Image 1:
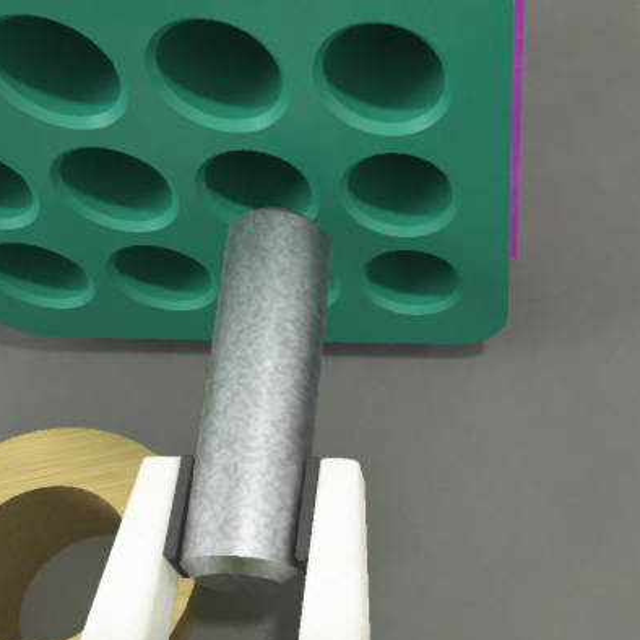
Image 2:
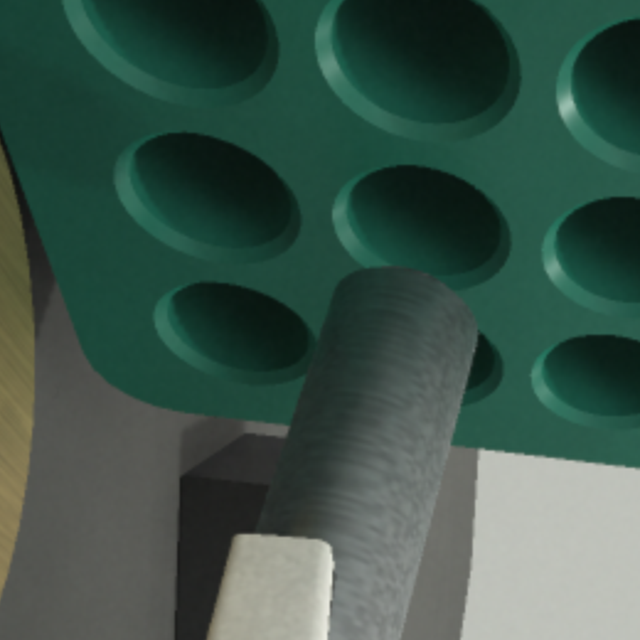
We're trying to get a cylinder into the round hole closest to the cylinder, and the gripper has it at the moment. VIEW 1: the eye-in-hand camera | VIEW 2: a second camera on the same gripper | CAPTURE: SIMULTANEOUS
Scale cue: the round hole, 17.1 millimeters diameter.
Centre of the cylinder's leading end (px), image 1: (282, 230)
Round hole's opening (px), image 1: (258, 194)
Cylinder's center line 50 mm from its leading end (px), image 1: (246, 529)
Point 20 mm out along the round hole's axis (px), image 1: (241, 296)
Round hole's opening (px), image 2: (422, 231)
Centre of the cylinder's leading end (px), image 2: (409, 305)
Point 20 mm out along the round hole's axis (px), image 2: (397, 377)
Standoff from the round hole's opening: 7 mm
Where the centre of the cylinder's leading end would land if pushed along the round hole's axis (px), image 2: (417, 259)
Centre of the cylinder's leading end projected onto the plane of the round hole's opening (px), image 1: (287, 198)

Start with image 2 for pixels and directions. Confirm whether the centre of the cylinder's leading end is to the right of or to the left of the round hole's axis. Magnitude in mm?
0 mm

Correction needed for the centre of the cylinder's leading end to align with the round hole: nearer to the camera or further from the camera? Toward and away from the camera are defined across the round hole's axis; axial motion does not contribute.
Nearer

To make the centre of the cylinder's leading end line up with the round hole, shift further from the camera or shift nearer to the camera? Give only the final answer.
Nearer

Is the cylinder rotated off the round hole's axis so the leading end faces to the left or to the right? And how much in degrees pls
Right, 5°

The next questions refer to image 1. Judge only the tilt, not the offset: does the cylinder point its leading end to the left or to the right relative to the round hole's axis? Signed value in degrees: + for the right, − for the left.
-1

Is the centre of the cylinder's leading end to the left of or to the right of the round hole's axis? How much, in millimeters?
Right, 5 mm

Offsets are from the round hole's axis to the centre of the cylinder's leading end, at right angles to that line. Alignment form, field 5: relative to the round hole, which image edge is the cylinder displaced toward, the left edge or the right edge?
Right edge
